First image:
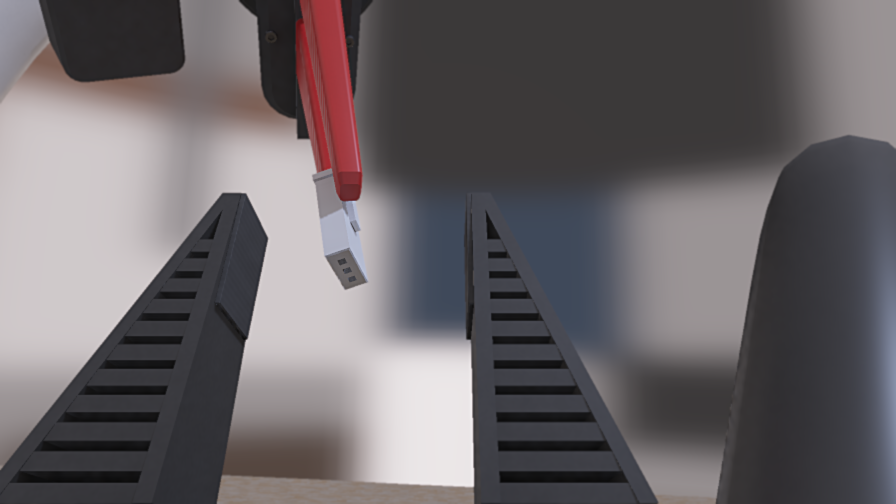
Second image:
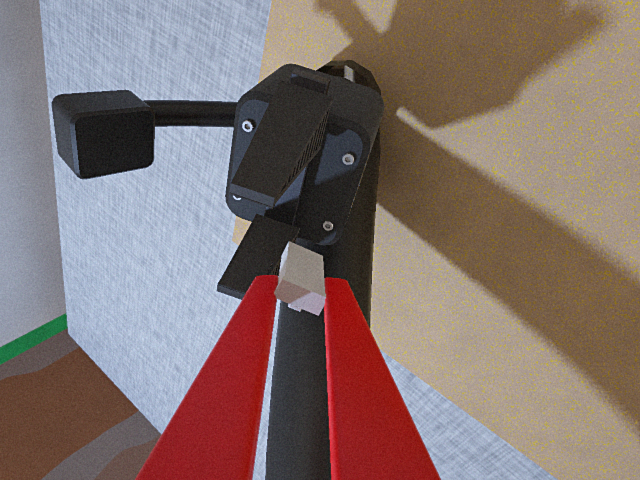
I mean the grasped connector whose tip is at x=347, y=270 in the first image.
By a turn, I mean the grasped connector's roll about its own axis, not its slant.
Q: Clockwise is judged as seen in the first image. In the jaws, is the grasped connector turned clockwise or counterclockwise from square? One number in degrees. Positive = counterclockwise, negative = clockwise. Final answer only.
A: 23

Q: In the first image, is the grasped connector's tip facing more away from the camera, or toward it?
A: toward

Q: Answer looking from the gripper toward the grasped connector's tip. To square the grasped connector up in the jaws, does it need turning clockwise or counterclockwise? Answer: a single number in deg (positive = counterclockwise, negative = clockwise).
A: 23

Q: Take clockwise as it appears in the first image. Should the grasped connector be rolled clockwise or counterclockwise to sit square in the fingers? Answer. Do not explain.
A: clockwise

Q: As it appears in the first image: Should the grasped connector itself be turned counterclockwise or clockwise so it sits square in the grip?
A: clockwise
